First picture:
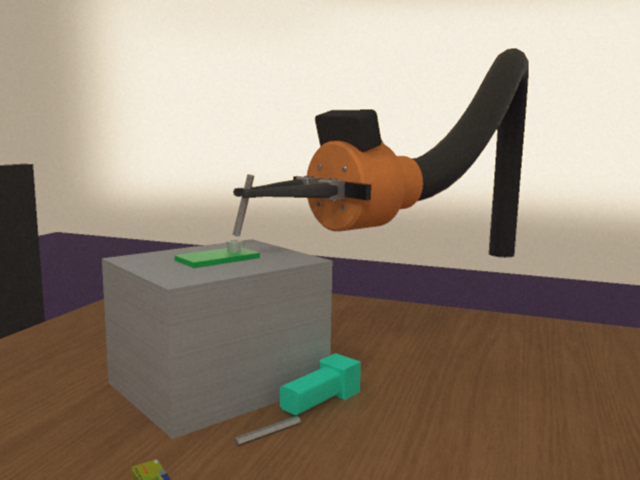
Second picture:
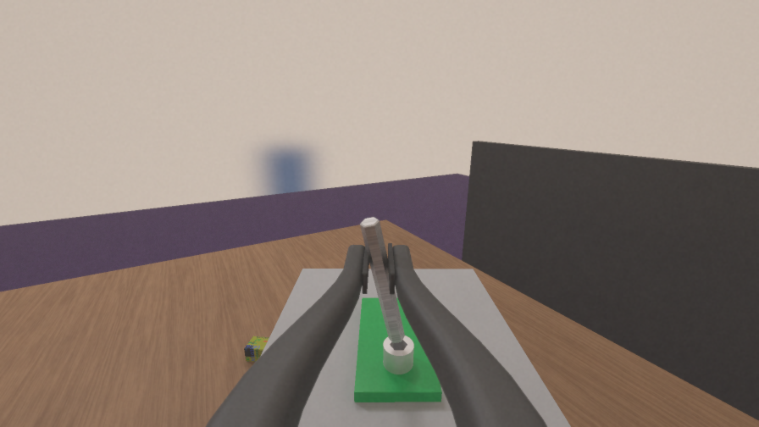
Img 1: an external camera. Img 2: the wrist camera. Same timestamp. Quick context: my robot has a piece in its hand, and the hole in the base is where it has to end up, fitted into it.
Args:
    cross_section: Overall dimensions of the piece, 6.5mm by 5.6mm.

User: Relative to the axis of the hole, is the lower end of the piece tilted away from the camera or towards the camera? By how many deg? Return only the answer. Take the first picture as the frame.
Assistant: 5° away
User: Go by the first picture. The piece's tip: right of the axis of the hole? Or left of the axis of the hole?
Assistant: Right
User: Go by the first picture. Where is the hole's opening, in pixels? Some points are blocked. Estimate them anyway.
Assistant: (234, 240)
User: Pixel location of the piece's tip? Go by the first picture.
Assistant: (236, 235)
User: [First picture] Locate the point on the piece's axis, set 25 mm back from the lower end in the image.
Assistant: (243, 207)
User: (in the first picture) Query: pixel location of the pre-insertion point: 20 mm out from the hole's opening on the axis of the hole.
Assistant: (233, 217)
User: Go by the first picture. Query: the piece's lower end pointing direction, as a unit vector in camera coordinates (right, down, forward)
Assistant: [-0.26, 0.94, 0.23]
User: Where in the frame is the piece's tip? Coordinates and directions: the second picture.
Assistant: (396, 337)
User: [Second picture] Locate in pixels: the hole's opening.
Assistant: (398, 344)
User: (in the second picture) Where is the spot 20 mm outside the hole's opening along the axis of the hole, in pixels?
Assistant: (399, 301)
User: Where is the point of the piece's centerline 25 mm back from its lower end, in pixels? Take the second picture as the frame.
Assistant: (385, 288)
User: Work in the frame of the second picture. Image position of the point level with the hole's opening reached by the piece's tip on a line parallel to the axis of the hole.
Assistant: (396, 347)
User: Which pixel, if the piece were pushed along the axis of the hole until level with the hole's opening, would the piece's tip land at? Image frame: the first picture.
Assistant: (236, 240)
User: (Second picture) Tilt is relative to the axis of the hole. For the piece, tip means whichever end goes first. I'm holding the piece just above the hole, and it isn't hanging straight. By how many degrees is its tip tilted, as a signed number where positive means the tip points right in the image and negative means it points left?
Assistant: 11°
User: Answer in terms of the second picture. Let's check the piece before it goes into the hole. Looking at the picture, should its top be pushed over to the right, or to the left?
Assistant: Right
